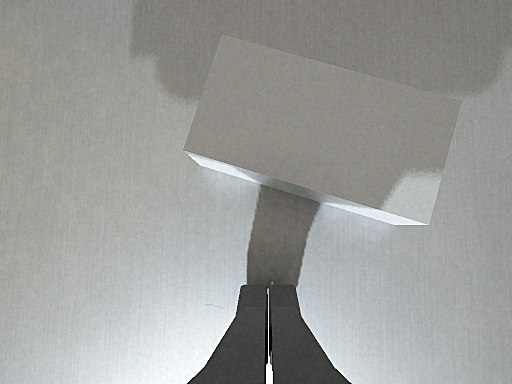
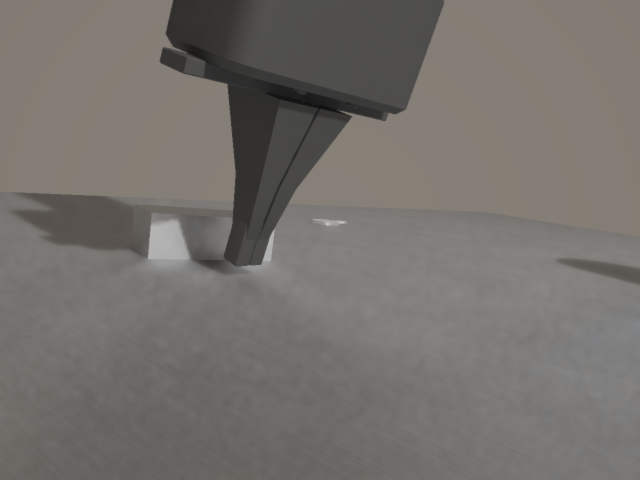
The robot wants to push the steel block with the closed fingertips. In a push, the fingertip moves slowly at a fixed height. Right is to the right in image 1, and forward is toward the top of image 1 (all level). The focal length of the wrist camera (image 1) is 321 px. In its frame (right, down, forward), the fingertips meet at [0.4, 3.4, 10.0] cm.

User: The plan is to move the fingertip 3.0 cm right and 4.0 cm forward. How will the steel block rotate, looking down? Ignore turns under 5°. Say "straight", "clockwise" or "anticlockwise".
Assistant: anticlockwise

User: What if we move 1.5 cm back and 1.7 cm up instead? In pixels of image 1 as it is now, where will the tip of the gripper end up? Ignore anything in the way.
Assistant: [268, 378]

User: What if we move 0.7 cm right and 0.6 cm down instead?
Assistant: [289, 295]

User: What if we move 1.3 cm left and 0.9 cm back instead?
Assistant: [226, 329]
